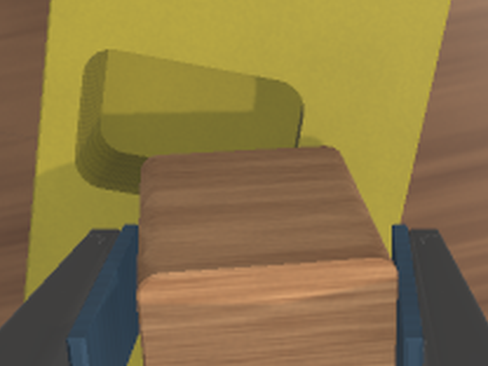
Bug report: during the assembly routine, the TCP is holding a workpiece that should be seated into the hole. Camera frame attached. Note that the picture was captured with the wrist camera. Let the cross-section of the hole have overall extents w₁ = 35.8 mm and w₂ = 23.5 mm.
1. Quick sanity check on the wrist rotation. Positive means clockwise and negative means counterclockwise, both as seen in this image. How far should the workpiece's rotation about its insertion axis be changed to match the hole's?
11.4°
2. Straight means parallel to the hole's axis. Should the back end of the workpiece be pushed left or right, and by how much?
Left, 9.0°
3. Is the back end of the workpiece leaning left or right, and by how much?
Right, 9.0°
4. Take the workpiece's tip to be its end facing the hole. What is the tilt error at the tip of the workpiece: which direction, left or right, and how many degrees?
Left, 9.0°
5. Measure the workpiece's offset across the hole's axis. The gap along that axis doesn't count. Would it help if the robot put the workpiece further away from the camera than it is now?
No
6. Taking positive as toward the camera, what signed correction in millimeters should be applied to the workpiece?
+6 mm
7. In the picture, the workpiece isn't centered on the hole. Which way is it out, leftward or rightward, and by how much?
Rightward, 12 mm
